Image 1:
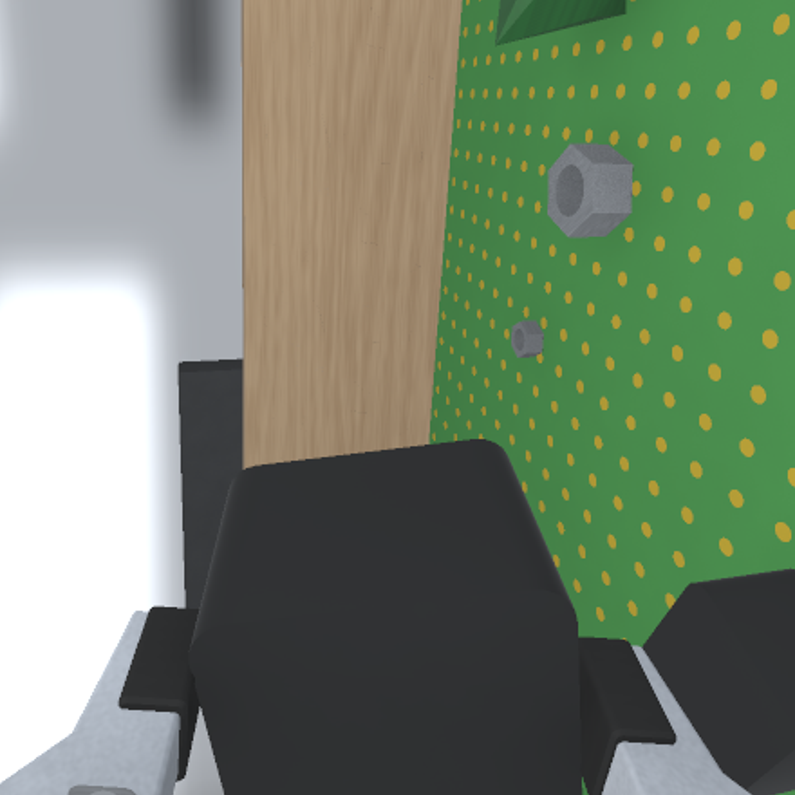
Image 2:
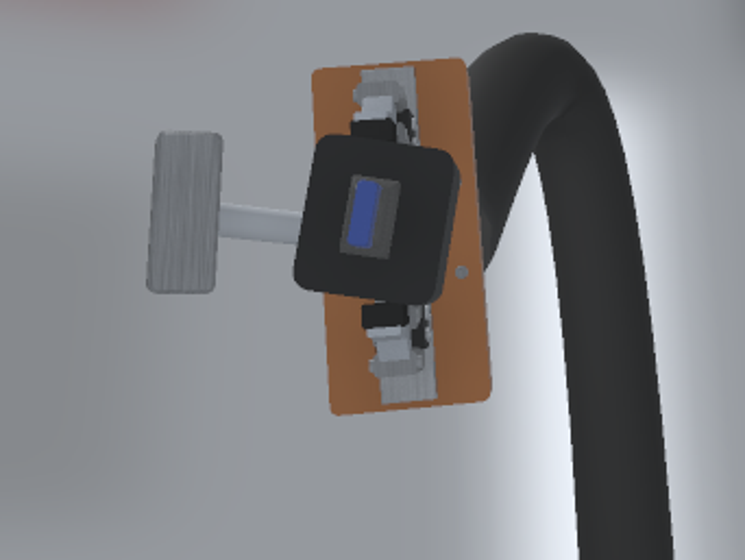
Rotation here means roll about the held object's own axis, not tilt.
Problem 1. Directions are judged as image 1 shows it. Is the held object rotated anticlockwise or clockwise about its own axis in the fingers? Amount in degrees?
anticlockwise, 13°
